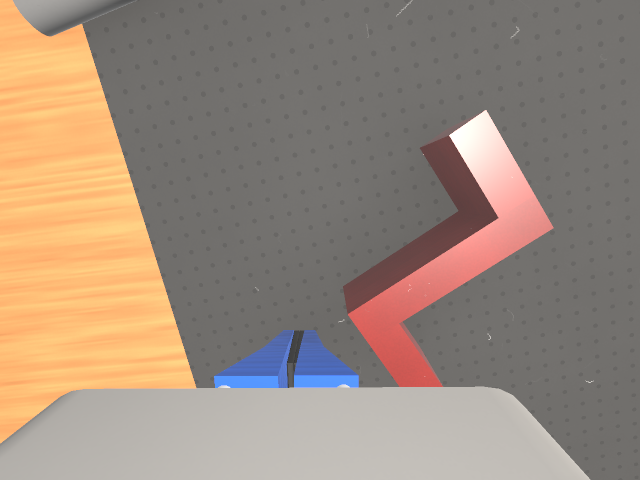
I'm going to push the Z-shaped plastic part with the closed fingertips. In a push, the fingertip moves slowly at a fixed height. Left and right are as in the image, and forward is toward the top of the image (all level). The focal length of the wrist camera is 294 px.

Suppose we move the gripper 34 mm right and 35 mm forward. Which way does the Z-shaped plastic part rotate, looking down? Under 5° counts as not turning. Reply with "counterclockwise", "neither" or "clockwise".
clockwise
